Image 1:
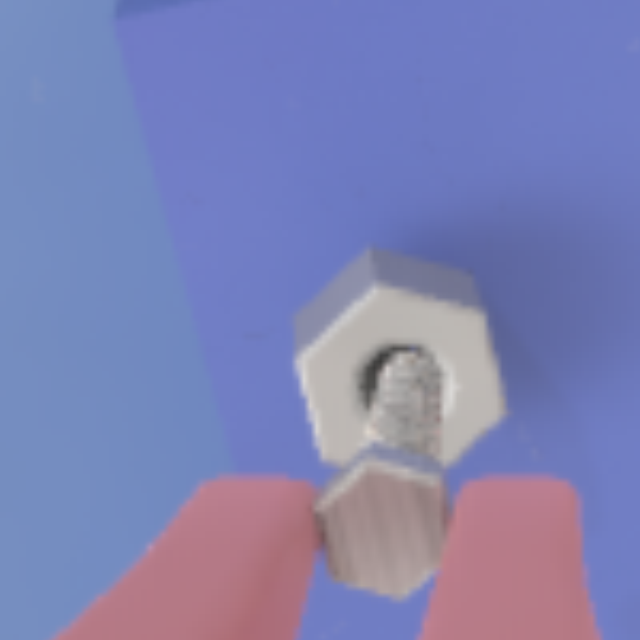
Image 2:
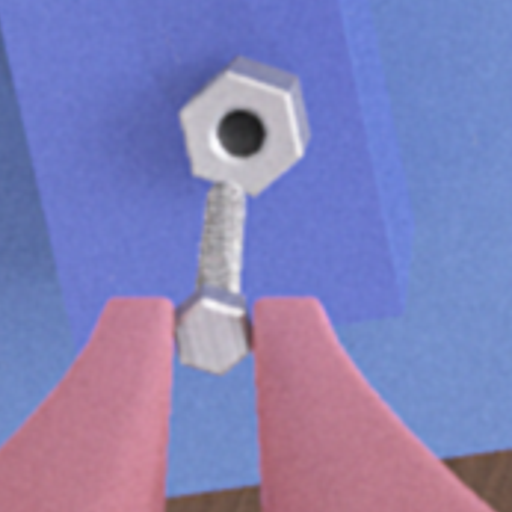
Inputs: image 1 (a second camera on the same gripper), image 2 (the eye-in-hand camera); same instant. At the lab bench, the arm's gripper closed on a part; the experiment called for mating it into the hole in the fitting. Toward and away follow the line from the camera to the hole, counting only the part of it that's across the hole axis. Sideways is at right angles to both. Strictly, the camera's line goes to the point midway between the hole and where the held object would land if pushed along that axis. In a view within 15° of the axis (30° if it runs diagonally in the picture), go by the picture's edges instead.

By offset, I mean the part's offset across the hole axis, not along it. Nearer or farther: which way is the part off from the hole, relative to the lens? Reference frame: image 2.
Farther
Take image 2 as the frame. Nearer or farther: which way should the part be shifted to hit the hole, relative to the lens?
Nearer
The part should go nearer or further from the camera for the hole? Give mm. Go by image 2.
Nearer, 3.5 mm.
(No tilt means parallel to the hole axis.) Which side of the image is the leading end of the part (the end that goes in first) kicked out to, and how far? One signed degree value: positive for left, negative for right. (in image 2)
7.9°
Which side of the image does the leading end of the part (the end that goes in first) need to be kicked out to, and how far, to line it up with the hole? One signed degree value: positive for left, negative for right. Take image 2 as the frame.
-7.9°
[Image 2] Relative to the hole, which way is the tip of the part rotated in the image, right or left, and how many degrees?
Left, 7.9 degrees
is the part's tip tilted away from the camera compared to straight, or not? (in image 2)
no
